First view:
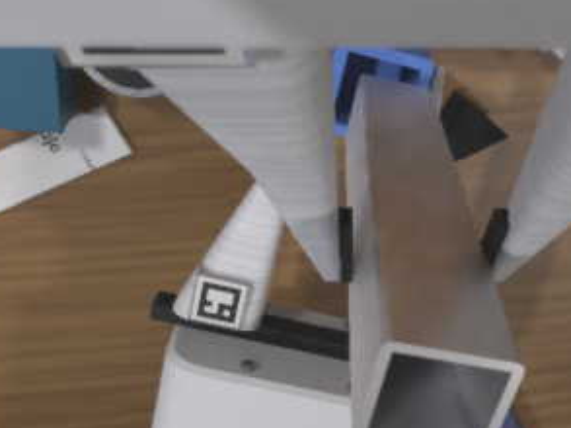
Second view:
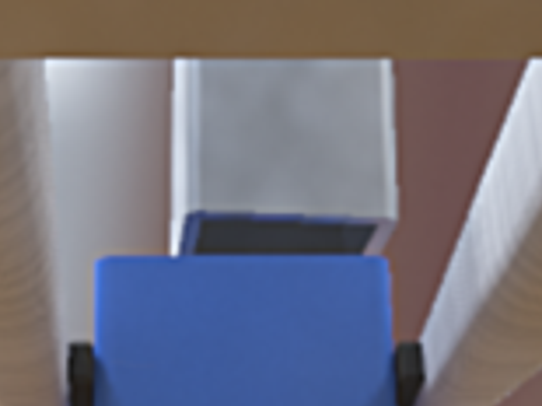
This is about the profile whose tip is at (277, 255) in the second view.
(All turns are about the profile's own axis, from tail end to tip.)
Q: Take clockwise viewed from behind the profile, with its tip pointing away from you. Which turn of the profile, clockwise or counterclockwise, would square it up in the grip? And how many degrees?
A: 13° counterclockwise

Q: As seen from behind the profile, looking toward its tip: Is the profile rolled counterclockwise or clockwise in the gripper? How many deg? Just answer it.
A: 13° clockwise
